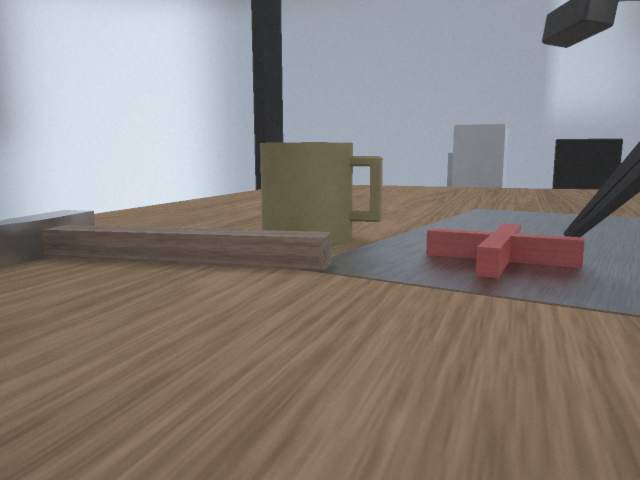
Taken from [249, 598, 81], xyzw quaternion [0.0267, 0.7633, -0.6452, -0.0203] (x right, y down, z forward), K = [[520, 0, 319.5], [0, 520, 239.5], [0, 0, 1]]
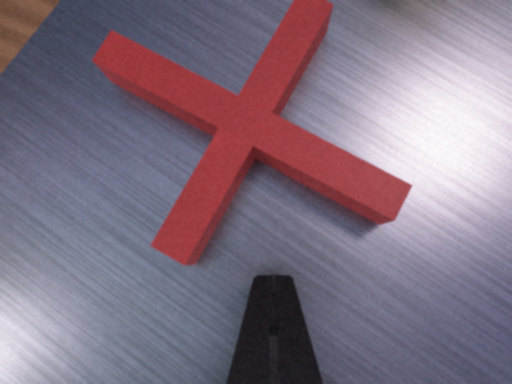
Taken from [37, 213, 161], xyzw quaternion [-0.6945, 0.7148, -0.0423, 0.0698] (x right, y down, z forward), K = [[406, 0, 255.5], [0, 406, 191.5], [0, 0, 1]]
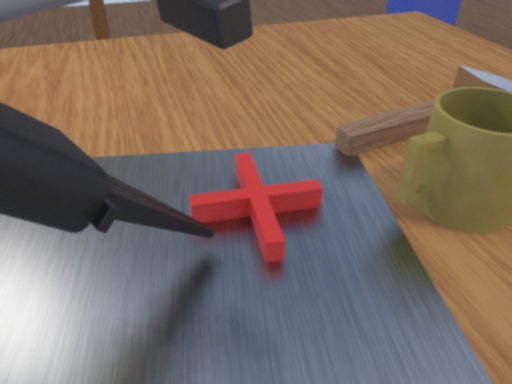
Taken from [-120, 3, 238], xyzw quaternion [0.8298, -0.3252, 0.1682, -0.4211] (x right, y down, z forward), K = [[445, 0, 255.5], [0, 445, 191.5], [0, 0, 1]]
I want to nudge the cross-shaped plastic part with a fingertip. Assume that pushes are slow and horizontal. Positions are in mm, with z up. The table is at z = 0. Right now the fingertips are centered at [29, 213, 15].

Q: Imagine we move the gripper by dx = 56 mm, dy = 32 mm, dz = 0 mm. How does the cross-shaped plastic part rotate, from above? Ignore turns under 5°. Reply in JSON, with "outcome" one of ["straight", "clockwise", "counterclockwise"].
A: {"outcome": "clockwise"}
